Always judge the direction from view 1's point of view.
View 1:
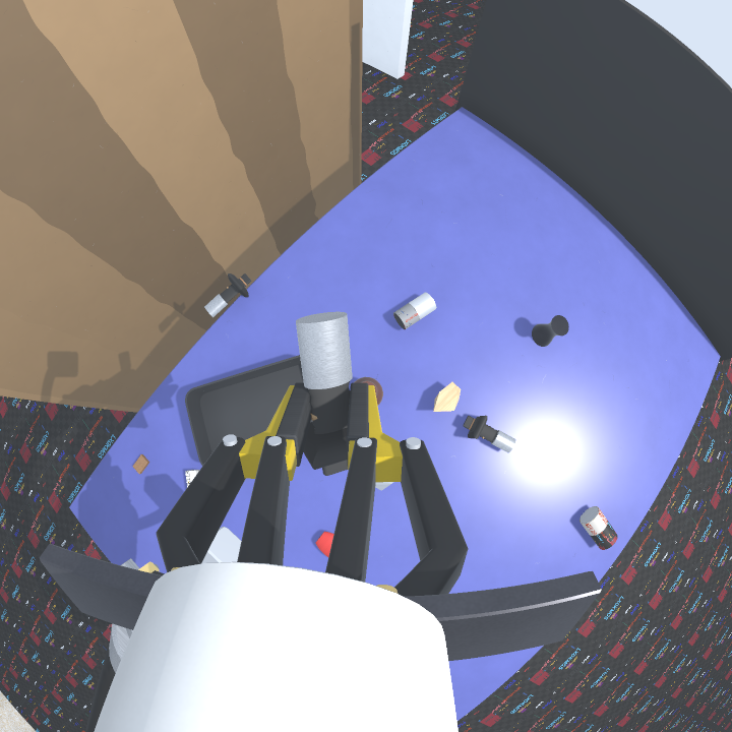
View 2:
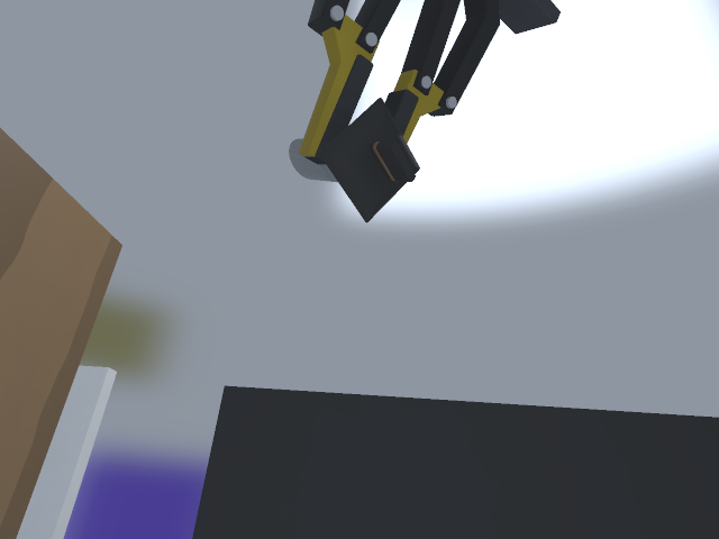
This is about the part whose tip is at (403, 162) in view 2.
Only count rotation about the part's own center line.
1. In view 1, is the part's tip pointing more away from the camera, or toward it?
Away
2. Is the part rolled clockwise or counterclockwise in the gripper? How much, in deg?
25.7° counterclockwise
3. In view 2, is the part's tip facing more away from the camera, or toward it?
Toward
